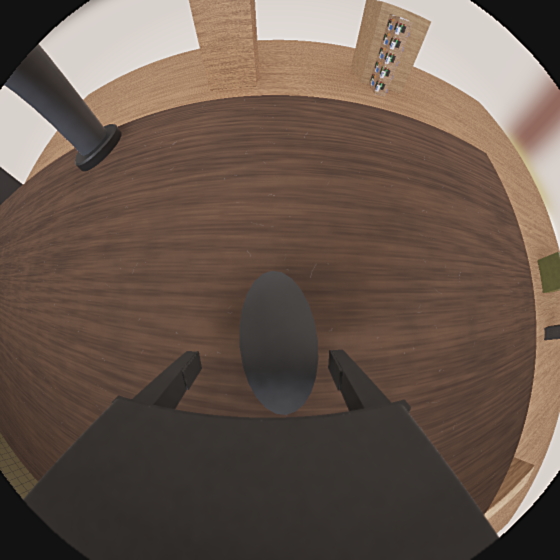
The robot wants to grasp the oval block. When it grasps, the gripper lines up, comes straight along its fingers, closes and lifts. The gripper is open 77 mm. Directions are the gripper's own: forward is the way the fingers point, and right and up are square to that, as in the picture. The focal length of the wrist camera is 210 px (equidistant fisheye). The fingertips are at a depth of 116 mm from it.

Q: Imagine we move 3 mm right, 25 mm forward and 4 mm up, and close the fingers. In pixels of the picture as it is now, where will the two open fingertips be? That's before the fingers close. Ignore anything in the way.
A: (215, 339) and (325, 337)

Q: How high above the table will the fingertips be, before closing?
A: 6 mm

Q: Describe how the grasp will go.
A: It's held firmly, and lifts cleanly.
